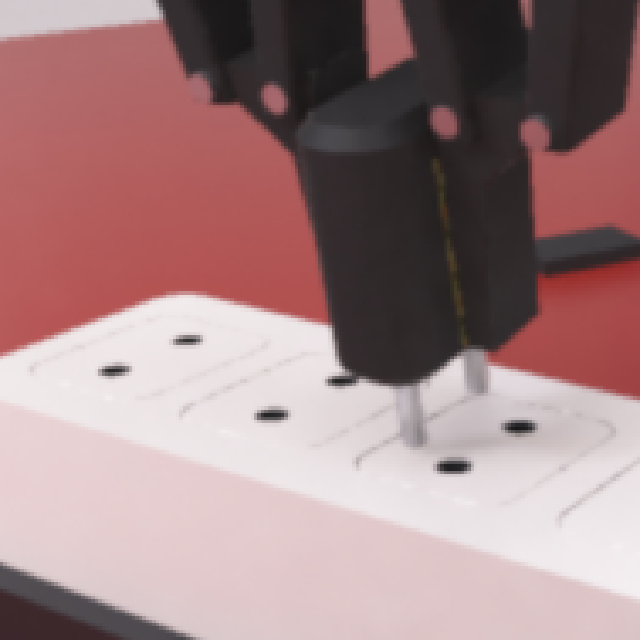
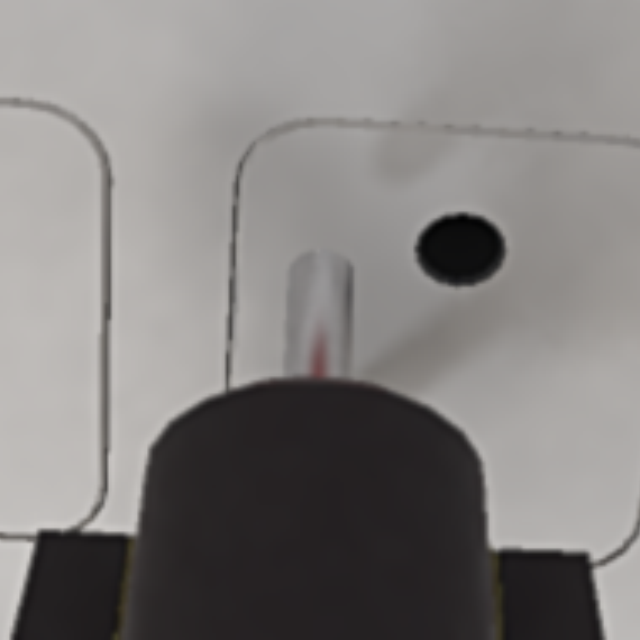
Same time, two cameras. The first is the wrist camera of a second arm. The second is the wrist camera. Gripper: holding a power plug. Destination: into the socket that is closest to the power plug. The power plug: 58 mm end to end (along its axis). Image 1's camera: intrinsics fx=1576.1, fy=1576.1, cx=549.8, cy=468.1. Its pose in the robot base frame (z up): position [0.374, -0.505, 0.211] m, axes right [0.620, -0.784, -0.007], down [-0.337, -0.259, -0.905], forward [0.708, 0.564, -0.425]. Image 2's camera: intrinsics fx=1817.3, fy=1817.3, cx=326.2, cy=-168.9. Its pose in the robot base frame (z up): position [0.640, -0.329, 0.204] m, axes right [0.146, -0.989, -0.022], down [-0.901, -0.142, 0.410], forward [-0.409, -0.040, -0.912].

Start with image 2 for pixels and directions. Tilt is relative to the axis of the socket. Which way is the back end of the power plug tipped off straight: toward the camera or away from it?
The back end is tipped away from the camera.
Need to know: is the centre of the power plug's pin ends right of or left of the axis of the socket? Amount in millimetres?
9.1 mm left
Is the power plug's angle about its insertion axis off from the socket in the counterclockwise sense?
Yes.
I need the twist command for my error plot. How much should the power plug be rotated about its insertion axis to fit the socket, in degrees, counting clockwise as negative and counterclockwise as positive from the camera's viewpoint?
-2°
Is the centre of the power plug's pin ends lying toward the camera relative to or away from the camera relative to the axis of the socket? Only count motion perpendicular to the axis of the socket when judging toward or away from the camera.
toward
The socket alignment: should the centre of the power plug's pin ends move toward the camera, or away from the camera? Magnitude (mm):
2.1 mm away
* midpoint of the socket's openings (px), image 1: (487, 446)
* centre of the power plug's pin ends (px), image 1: (447, 415)
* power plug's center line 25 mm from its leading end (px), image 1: (429, 283)
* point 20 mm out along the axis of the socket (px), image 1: (484, 333)
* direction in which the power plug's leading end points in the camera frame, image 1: [0.09, 0.84, 0.54]
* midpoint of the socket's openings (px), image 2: (448, 360)
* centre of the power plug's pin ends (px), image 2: (318, 365)
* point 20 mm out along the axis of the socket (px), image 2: (461, 583)
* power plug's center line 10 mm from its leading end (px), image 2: (313, 489)
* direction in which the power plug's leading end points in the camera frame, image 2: [0.02, -0.55, 0.84]
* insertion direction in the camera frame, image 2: [0.02, -0.41, 0.91]
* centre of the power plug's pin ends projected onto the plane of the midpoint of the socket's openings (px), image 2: (319, 336)
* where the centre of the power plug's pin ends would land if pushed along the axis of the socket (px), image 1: (448, 431)
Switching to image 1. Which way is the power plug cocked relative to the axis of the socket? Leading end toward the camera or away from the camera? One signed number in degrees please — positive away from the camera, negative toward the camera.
7
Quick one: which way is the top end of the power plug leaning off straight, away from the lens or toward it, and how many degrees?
Toward the lens, 7°
